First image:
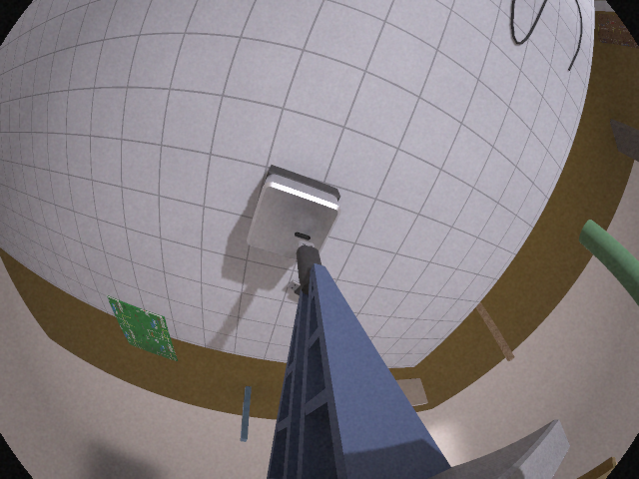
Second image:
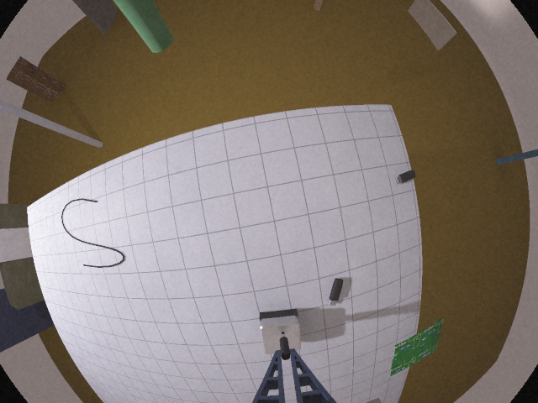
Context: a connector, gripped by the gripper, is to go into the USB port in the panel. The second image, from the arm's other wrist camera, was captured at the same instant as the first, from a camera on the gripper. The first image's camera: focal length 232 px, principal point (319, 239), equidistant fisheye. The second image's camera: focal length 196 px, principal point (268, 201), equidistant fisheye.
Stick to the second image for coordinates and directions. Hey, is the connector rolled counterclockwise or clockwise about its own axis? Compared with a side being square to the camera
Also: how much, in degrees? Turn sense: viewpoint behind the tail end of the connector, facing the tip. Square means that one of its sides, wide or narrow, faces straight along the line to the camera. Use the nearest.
Hard to tell from this view: probably between 13° clockwise and 24° counterclockwise. I'd look again from closer, or from another side.
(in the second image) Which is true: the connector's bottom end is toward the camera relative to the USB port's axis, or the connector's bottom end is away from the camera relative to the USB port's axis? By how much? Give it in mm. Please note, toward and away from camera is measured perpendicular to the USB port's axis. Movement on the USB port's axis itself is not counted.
toward, 2 mm
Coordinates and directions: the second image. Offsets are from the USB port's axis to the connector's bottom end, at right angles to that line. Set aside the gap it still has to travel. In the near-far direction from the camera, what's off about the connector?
It's too near the camera.
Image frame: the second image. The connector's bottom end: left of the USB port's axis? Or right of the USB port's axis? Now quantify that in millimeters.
0 mm
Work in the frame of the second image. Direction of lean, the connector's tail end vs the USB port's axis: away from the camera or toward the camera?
toward
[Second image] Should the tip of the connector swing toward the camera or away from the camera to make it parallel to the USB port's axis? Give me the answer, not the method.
toward
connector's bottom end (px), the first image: (306, 243)
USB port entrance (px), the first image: (302, 236)
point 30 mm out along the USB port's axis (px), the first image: (303, 275)
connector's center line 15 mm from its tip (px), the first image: (309, 263)
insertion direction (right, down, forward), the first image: [-0.07, -0.54, 0.84]
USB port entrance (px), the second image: (283, 335)
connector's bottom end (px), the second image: (283, 337)
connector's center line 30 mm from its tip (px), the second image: (285, 355)
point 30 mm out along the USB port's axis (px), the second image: (285, 354)
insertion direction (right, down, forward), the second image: [0.00, 0.04, 1.00]
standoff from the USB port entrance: 6 mm
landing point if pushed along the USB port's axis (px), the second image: (282, 333)
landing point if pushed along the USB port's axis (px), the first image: (305, 237)
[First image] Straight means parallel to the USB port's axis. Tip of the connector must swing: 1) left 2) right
2
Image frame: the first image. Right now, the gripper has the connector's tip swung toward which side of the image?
Left
